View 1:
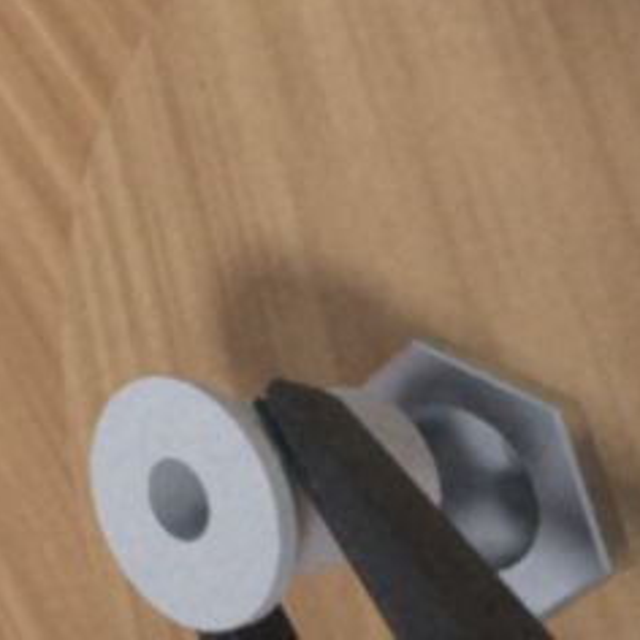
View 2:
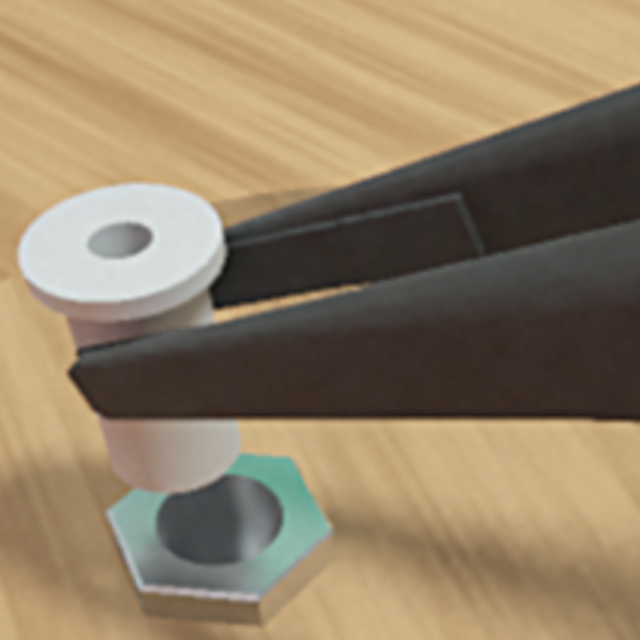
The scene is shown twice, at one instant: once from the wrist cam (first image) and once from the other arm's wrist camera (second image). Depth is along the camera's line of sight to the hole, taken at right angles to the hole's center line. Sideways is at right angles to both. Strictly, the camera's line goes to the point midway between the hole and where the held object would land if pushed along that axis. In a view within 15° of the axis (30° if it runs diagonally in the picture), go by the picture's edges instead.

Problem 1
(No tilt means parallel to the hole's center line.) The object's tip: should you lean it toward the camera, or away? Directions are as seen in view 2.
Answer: away
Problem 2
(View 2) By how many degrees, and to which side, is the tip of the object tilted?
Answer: 3° to the right
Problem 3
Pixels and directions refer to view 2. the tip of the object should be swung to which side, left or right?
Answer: left
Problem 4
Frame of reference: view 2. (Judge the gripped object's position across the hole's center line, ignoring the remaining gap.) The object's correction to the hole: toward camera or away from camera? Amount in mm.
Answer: Toward camera, 2.1 mm.
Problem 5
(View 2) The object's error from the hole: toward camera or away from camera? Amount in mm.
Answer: Away from camera, 2.1 mm.
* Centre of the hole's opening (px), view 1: x=455, y=486
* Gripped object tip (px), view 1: x=364, y=468
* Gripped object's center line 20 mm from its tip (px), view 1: x=209, y=494
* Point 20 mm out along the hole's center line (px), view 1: x=325, y=530
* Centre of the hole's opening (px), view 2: x=219, y=518
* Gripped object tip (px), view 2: x=176, y=448
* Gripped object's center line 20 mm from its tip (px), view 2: x=130, y=276
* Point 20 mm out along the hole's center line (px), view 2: x=194, y=367
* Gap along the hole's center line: 8.5 mm
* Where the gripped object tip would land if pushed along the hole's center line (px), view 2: x=187, y=508
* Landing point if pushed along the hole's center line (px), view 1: x=416, y=452
